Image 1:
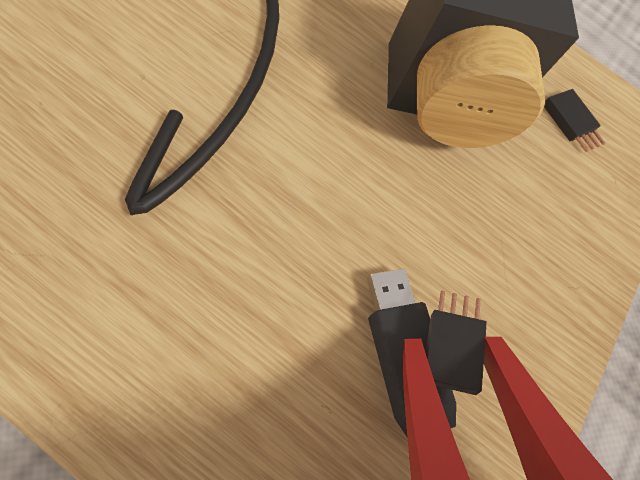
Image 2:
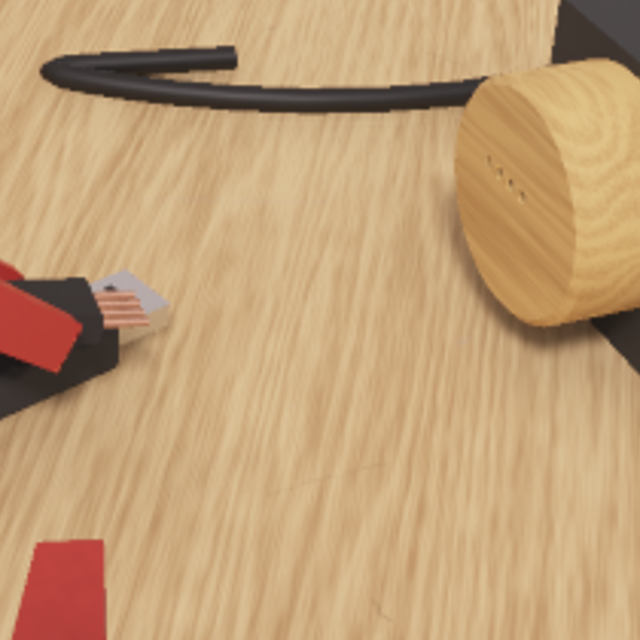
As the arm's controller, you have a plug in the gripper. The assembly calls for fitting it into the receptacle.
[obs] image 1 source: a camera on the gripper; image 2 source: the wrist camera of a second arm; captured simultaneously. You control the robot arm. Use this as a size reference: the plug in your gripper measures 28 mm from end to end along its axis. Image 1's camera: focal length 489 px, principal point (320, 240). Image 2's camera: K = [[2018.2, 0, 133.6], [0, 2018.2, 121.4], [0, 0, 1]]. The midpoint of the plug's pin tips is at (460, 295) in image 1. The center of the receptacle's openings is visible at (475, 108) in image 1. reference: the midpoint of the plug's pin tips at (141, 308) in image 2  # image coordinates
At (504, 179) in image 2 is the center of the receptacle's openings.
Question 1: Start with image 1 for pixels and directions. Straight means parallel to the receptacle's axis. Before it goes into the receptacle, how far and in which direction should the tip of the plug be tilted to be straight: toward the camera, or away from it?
8° toward the camera
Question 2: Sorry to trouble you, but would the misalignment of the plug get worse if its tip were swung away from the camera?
Yes
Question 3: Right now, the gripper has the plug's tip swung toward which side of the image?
Right
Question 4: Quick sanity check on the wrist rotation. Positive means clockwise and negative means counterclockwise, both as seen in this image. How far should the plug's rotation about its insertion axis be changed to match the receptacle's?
13°
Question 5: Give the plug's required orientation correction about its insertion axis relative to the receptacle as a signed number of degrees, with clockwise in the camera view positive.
13°
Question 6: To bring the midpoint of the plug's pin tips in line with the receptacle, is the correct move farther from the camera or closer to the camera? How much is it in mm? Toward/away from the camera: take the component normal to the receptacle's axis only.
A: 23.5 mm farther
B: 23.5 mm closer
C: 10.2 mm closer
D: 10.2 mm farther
C
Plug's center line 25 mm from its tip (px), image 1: (452, 378)
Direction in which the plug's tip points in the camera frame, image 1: [0.23, -0.85, 0.48]
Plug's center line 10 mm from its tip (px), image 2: (76, 310)
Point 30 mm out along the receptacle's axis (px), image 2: (330, 211)
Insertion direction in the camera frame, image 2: [0.94, -0.15, 0.30]
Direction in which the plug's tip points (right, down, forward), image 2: [0.98, -0.02, 0.19]
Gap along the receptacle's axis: 59.6 mm
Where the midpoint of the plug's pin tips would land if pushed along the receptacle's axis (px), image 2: (491, 240)
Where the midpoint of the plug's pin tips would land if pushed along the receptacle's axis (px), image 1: (453, 130)
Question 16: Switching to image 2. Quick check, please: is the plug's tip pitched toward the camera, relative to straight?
Yes
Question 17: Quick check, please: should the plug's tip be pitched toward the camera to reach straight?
No
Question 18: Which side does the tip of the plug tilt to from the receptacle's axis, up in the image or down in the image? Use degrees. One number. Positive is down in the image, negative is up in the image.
+9
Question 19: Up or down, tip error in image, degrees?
Down 9°
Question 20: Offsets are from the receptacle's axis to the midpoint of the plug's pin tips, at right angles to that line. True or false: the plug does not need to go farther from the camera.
True
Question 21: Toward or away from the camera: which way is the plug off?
Away from the camera
